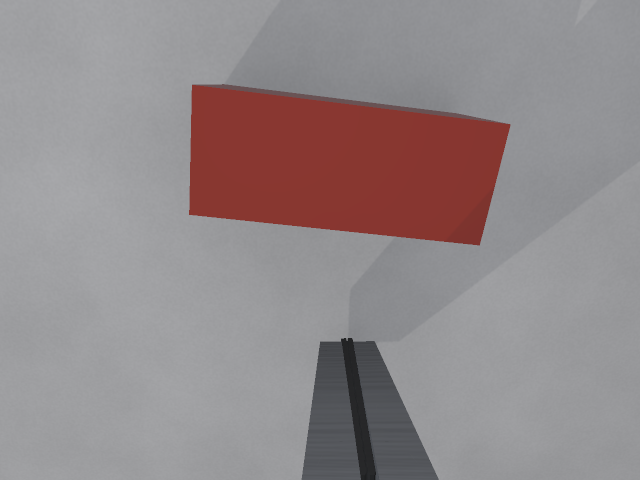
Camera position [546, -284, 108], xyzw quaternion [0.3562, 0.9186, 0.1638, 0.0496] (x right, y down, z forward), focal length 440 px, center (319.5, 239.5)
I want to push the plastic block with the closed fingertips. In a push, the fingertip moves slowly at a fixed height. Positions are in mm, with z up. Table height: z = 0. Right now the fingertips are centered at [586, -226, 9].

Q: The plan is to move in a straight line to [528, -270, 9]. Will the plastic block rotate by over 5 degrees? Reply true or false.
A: true

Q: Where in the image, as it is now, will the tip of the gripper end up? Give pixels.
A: [413, 75]

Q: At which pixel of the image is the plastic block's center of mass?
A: [340, 157]

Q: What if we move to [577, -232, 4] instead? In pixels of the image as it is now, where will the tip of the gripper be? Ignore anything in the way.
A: [354, 320]

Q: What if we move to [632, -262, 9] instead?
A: [125, 382]

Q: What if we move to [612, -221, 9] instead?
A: [286, 427]

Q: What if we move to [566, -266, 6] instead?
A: [299, 203]
